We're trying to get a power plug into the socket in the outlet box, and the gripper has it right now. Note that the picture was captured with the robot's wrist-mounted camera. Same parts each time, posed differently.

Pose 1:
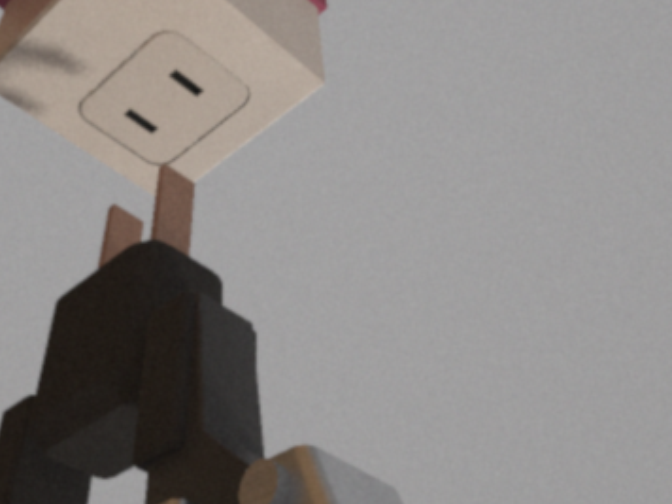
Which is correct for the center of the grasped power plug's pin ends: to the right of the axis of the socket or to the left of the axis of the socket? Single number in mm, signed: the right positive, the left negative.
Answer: 0
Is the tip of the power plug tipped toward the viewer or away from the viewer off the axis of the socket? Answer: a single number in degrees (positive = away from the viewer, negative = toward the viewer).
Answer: 0.0
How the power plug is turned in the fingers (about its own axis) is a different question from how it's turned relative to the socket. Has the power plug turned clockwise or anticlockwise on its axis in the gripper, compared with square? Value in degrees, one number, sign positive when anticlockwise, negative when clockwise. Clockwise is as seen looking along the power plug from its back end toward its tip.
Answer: 0.0
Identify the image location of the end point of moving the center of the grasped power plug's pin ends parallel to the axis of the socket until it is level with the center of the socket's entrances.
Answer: [163, 102]
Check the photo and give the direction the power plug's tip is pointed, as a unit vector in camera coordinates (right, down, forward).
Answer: [0.00, -0.67, 0.75]

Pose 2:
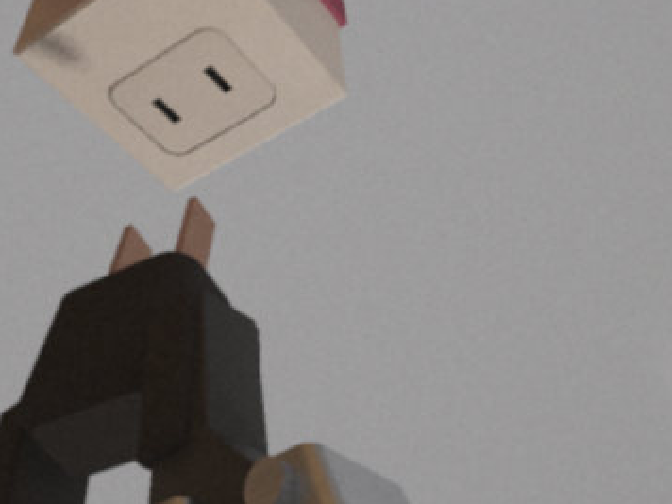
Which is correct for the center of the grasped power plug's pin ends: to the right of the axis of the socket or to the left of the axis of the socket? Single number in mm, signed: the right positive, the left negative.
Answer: -2
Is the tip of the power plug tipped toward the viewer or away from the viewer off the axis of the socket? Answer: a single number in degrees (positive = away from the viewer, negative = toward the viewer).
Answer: 9.7
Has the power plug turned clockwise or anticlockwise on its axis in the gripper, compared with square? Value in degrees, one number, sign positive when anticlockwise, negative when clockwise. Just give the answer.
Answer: -14.2
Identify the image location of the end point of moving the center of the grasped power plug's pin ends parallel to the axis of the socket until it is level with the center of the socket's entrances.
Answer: [182, 109]
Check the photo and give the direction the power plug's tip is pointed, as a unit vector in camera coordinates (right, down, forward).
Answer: [0.08, -0.52, 0.85]

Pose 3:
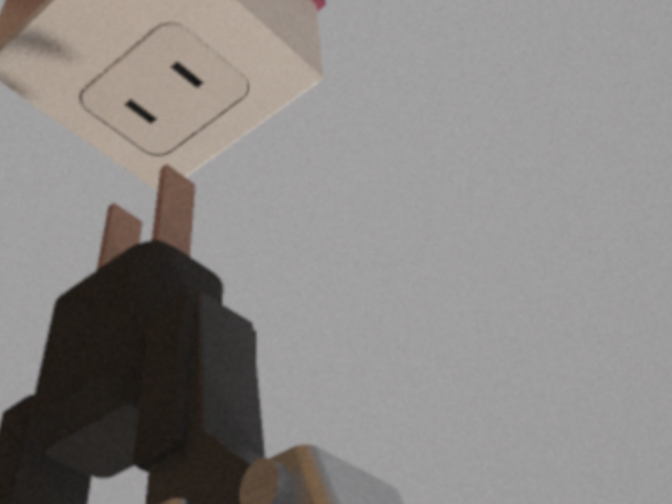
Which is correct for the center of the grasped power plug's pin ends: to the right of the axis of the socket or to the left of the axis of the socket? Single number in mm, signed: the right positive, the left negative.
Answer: 0
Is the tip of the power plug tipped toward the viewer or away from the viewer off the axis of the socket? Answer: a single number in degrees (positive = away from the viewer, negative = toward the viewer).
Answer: 0.0
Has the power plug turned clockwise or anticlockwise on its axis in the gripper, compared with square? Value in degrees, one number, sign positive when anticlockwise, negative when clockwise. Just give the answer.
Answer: -1.8
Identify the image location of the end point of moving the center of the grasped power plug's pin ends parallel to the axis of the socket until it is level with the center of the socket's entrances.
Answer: [164, 94]
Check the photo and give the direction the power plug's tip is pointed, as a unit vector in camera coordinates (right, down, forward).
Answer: [0.00, -0.67, 0.75]

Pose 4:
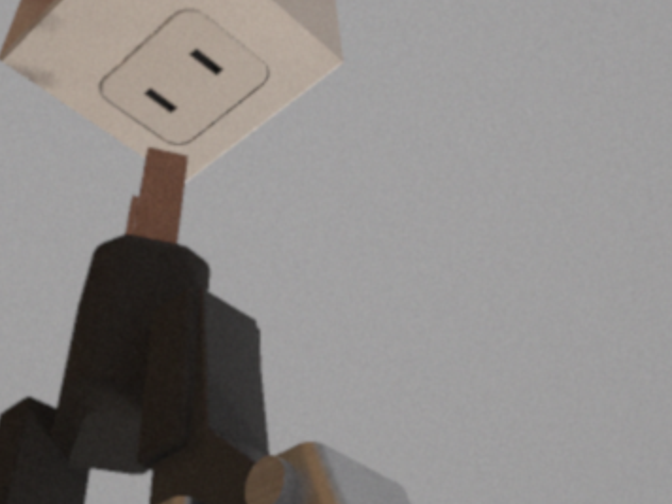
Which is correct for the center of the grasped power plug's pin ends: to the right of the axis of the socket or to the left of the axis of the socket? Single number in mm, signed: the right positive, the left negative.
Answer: -2
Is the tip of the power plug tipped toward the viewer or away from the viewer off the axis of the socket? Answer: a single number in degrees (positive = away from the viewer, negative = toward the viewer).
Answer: -6.8
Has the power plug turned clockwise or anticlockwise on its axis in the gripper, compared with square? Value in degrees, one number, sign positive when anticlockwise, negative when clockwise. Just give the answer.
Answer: 27.8
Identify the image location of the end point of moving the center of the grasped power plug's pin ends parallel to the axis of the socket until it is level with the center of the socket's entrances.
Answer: [171, 72]
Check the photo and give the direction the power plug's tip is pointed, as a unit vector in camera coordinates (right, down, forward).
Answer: [0.04, -0.75, 0.66]

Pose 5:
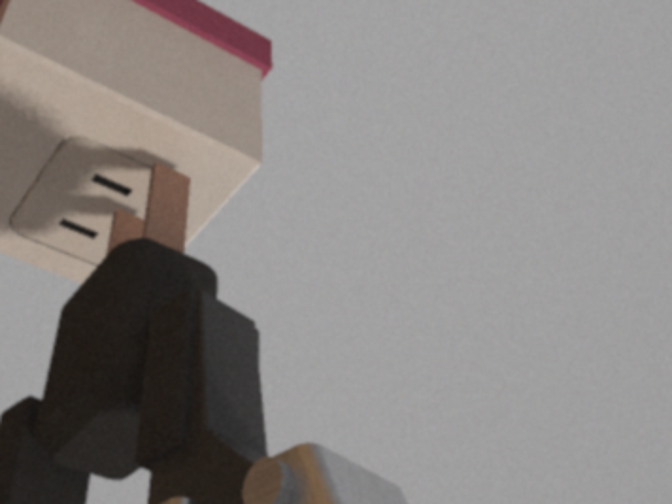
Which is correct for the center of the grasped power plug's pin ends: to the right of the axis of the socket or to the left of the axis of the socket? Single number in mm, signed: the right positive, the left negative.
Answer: 9
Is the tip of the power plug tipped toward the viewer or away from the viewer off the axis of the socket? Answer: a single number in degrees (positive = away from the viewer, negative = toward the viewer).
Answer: 0.0
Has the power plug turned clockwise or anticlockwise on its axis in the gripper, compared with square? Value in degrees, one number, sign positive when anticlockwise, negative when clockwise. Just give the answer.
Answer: 10.5
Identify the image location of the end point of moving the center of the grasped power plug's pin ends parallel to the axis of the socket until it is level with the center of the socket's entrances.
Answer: [152, 184]
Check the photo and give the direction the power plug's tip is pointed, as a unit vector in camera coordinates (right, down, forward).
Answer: [0.00, -0.67, 0.75]

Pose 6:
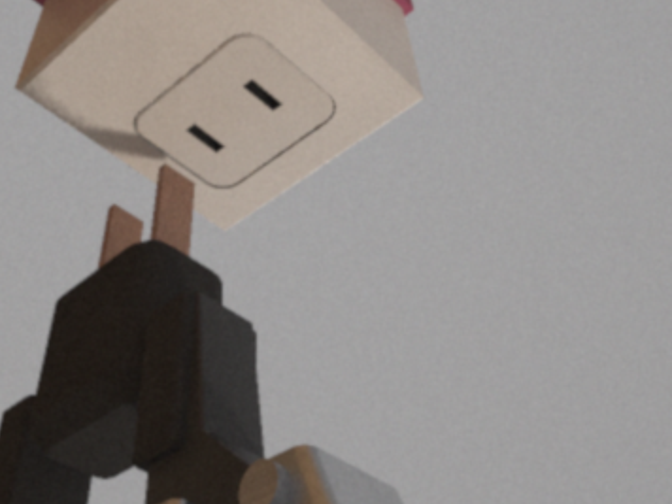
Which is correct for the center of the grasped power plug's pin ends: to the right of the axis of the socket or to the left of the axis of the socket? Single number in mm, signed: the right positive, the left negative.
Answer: -12
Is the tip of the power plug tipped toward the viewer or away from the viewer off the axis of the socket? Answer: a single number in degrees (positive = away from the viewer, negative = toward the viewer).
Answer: 0.0
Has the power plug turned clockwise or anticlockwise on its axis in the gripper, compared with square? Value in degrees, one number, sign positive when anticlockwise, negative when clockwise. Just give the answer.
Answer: 0.0
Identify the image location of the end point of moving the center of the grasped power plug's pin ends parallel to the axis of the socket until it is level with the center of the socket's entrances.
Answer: [154, 172]
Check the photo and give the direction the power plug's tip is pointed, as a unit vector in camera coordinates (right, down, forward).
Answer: [0.00, -0.67, 0.75]

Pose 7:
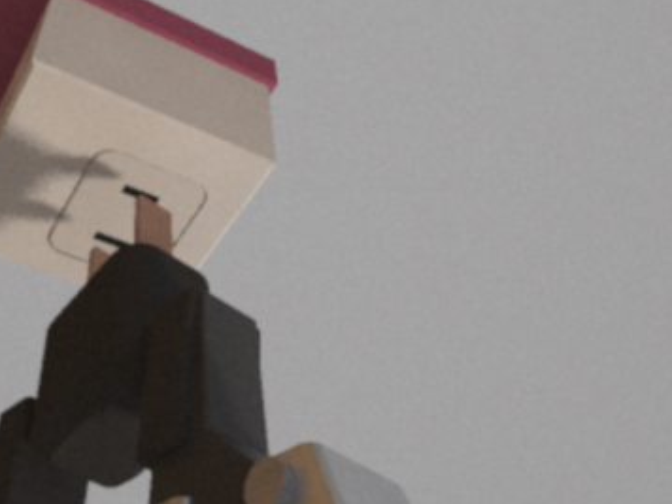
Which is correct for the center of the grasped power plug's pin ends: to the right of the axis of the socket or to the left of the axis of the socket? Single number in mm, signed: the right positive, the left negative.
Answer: 1
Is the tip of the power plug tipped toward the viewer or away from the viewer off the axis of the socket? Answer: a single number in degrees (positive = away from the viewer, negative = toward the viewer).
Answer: 8.2
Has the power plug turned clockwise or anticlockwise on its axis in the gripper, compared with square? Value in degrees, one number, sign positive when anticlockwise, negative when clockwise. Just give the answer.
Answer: 4.4
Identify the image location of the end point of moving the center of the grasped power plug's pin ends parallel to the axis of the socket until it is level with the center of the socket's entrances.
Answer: [134, 188]
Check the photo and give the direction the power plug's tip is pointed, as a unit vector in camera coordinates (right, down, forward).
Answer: [-0.11, -0.48, 0.87]
